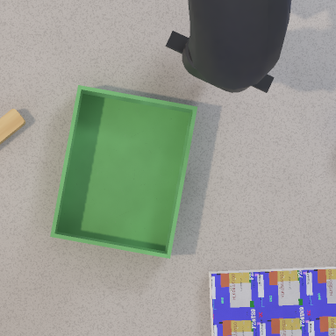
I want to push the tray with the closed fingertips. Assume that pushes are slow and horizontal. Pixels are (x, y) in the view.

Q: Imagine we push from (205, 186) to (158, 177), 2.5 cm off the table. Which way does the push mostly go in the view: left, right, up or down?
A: left

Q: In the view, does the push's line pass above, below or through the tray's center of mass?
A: Through it

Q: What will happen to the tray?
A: It slides along with almost no turn.
